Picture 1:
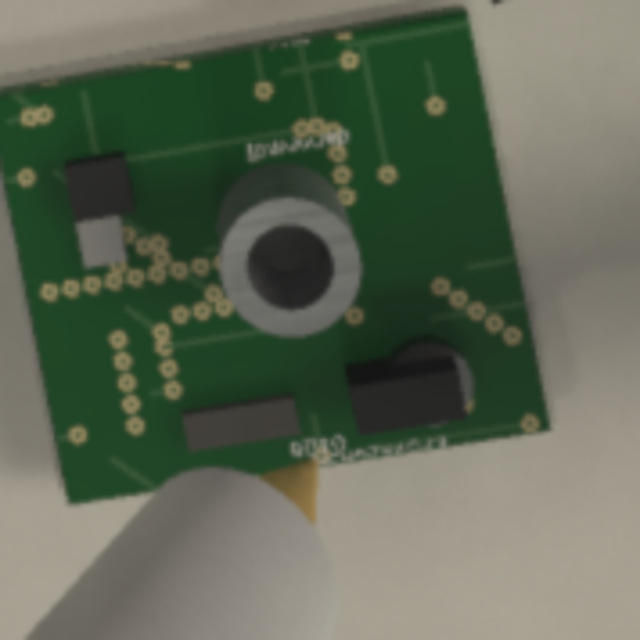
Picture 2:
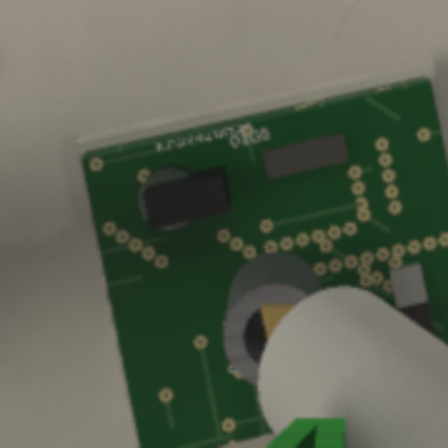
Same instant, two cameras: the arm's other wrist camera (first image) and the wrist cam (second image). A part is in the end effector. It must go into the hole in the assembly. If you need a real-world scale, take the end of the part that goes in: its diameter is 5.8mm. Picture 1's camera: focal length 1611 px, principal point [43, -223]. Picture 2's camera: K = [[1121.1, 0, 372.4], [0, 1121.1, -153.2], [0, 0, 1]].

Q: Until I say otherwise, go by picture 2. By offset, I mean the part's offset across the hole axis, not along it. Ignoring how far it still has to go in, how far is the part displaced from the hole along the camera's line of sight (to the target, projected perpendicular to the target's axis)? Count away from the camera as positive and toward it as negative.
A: -9.2 mm

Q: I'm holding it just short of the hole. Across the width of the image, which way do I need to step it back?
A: To the right.

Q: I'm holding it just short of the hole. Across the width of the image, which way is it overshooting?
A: To the left.

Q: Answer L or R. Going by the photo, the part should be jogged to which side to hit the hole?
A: R

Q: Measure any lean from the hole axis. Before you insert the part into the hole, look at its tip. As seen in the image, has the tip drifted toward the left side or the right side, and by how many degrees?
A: The left side, 22 degrees

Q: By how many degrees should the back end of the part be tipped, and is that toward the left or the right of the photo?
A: 22°, toward the left.

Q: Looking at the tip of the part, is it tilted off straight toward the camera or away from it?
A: Away

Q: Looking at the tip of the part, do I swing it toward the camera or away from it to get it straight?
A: Toward

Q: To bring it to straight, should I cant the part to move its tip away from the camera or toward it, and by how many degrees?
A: Tip toward the camera, 3°
